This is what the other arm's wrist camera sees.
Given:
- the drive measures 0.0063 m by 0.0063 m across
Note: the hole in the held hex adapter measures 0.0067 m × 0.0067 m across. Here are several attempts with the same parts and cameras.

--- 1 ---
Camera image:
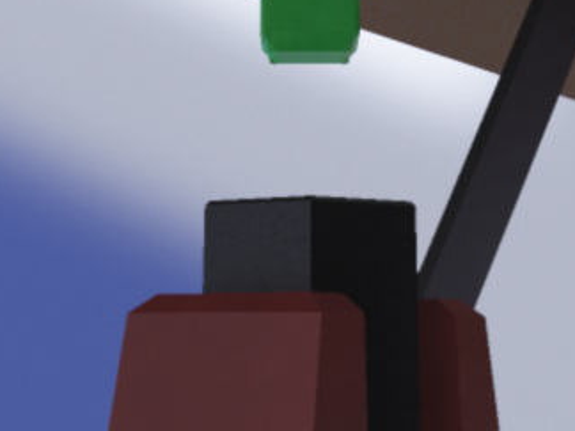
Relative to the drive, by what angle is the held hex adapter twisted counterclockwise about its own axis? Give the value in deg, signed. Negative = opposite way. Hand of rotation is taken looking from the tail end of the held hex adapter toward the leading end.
0
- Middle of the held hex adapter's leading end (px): (309, 206)
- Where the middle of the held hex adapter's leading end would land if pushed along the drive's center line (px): (309, 58)

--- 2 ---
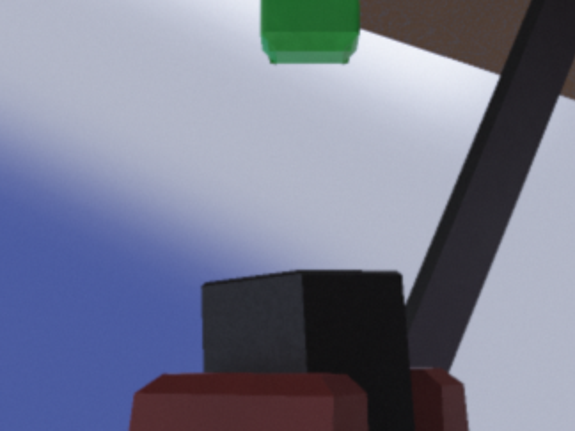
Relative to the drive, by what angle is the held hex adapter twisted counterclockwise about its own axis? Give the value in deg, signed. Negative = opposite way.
0
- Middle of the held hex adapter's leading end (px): (301, 282)
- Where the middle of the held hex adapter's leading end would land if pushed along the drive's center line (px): (301, 73)

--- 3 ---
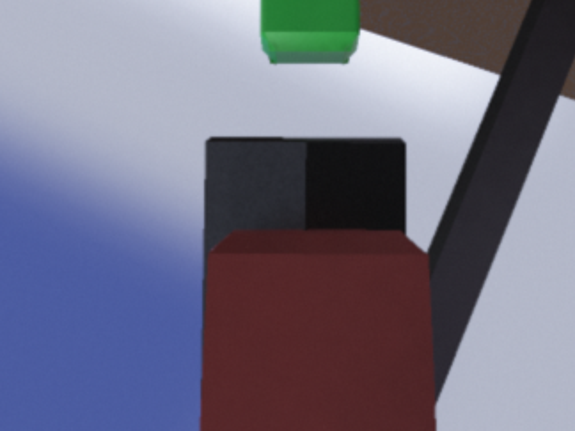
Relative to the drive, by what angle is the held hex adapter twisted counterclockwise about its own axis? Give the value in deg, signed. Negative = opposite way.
0
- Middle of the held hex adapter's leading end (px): (305, 137)
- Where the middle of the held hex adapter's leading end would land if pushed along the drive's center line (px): (305, 67)

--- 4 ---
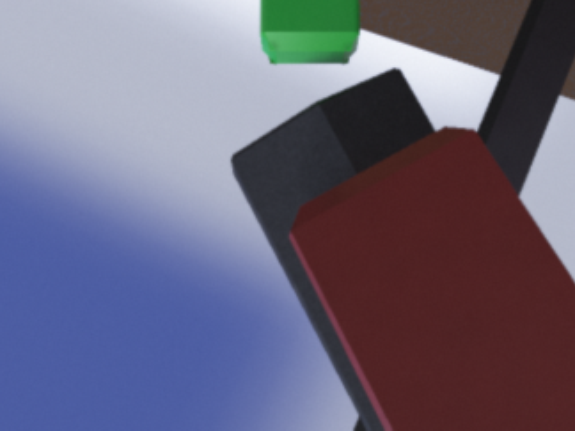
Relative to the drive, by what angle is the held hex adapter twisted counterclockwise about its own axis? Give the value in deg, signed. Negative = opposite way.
-2
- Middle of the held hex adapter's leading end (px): (312, 118)
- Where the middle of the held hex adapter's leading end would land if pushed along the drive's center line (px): (312, 74)

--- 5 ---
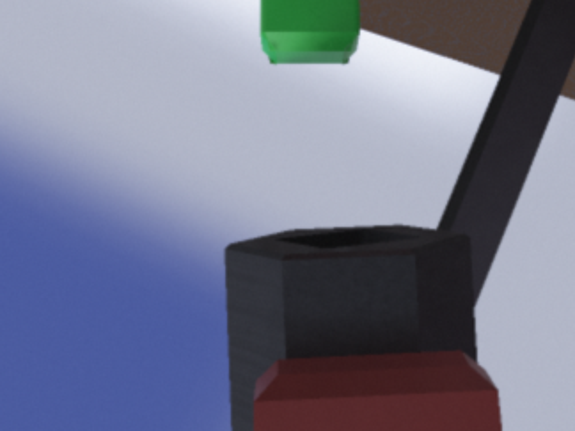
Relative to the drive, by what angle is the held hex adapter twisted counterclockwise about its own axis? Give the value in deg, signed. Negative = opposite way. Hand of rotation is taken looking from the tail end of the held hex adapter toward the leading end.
-28
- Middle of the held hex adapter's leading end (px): (346, 238)
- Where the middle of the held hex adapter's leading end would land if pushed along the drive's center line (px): (344, 46)
